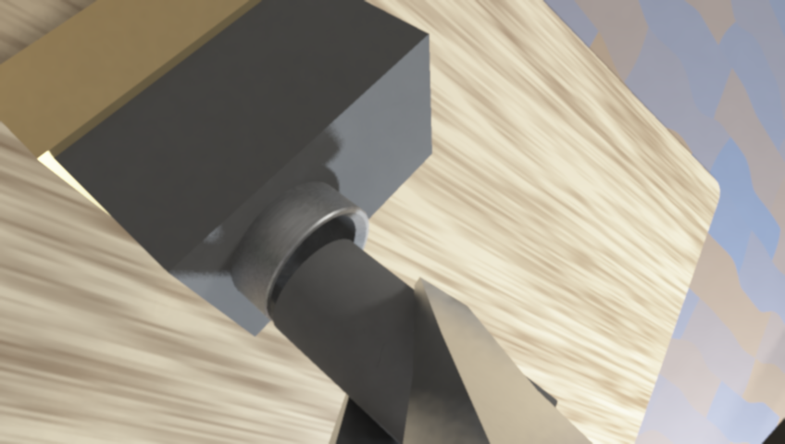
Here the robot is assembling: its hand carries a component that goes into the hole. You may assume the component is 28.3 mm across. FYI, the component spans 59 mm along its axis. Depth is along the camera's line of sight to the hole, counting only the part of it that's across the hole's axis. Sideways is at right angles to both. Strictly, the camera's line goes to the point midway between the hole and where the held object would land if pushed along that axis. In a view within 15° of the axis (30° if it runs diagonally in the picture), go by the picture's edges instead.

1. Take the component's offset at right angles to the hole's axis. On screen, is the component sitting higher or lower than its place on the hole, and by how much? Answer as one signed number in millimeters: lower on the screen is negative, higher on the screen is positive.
-4.2 mm

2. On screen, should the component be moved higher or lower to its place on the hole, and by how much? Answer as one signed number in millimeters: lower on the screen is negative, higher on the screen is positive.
+4.2 mm

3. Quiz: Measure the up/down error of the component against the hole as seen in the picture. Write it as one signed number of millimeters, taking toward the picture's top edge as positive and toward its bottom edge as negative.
-4.2 mm
